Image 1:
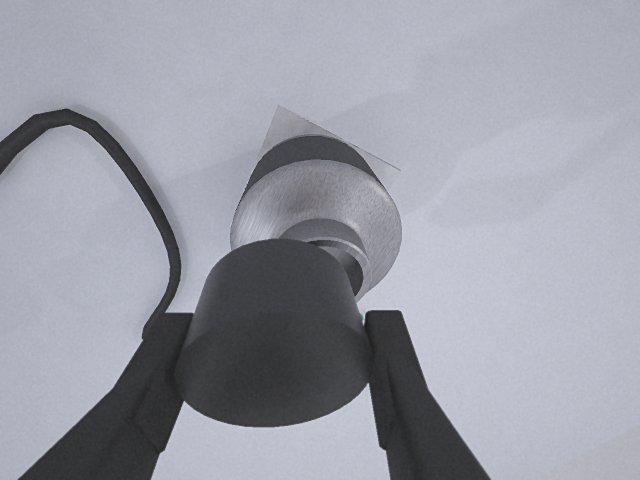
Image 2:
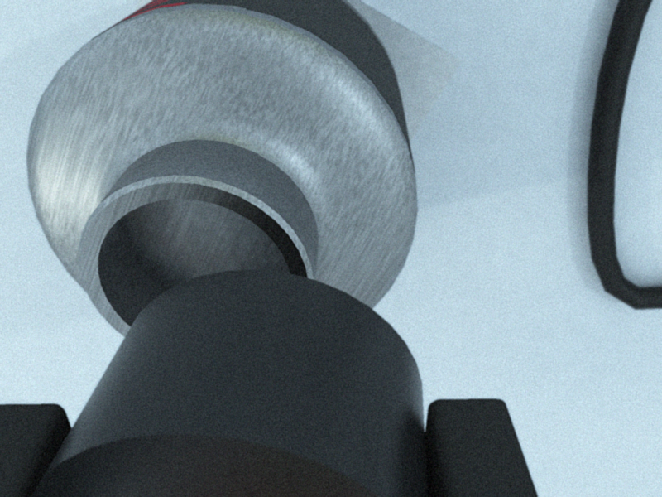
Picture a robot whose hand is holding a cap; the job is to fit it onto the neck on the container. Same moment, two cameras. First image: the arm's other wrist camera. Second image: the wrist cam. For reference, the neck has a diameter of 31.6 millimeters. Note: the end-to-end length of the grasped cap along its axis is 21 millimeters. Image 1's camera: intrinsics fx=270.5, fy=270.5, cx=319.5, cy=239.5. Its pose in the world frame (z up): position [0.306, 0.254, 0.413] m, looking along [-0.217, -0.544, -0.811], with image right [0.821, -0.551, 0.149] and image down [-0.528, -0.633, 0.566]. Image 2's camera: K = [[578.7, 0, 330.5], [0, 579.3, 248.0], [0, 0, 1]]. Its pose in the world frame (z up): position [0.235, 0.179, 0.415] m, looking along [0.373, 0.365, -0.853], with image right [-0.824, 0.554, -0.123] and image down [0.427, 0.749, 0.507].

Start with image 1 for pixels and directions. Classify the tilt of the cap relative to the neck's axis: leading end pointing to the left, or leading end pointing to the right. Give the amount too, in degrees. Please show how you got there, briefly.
Leading end at (279,298)
20 mm back along its center line: (279,374)
If it were straight, that would be at (273,374)
The difference has a component of 5.7 px to the right
At about 5.32 px/mm, that's 5.7 / 5.32 = 1.1 mm
Its tail end leans asin(1.1 / 20) = 3° that way, so its leading end points to the left
Final answer: left, 3°
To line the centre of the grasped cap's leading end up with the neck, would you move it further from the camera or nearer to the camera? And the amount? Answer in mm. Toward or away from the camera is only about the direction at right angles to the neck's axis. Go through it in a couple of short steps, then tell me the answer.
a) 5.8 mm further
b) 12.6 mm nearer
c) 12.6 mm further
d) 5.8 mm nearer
Image 1: leading end at (279,298), neck at (321,281)
Image 2: leading end at (271,391), neck at (195,284)
Let g be the gap along the axis, d the offset away from image 1's camera, and s the offset to the right in image 1
s ≈ -11.6 mm
In image 1 it looks 3.1 mm out along the axis: 0.66 g + 0.75 d + 0.08 s = 3.1
In image 2 it looks 8.8 mm out along the axis: 0.64 g - 0.71 d + 0.3 s = 8.8
Solving: g = 12.7 mm, d = -5.8 mm
Final answer: a
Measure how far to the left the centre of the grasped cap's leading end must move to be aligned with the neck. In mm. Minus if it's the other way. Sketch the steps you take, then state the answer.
Leading end at (279,298), neck at (321,281)
Gap along the axis ≈ 12.7 mm
Pushed straight on, it lands at (282,267)
Its miss has a component of 38.8 px to the left
Scale that way ≈ 3.36 px/mm
Offset = 38.8 / 3.36 = 11.5 mm
Final answer: -11.5
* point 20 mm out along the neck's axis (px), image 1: (327,336)
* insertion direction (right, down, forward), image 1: [-0.07, -0.54, 0.84]
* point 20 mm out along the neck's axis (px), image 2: (150,399)
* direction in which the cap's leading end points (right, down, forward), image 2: [0.10, -0.54, 0.83]
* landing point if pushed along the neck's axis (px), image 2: (282,322)
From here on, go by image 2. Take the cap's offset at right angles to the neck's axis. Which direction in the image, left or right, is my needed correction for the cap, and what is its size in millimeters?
Left, 12.7 mm
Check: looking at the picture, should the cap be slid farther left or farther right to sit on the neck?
Farther left
